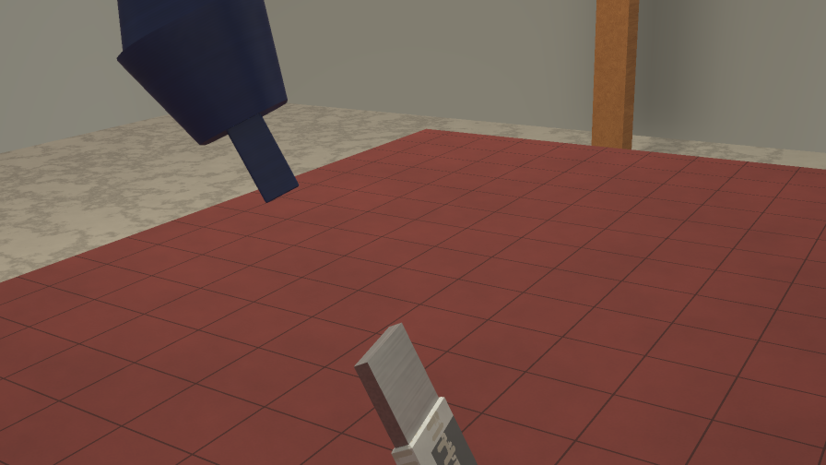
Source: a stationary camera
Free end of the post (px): (378, 343)
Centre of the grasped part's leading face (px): (282, 191)
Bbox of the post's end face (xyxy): [353, 322, 401, 366]
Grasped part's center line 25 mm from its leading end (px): (234, 104)
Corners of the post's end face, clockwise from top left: (389, 326), (401, 322), (367, 362), (353, 366)
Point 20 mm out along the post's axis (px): (344, 275)
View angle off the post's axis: 75.8°
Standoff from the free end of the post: 45.5 mm
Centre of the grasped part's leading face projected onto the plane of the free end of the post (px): (360, 345)
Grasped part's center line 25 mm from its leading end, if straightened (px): (237, 102)
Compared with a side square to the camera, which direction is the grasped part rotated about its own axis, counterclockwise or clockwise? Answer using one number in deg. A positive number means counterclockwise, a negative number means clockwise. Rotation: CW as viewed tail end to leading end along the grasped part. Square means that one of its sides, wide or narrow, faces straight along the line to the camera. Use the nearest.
-1.3
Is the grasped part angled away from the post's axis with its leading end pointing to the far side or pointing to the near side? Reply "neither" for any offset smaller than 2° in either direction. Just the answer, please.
neither
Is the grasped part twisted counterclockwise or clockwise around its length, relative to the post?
Counterclockwise
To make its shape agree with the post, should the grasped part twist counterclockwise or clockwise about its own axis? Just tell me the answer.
Clockwise
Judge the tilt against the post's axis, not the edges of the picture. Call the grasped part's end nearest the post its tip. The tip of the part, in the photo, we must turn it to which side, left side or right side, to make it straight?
left
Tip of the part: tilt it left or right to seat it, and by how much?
Left by 1.9°
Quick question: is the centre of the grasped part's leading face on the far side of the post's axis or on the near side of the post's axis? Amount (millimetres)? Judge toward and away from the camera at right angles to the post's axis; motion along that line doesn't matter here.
Far side, 7.4 mm
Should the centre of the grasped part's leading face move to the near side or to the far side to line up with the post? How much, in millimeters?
Near side, 7.4 mm
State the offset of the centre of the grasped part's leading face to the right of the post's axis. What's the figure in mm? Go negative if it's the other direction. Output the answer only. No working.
-4.6
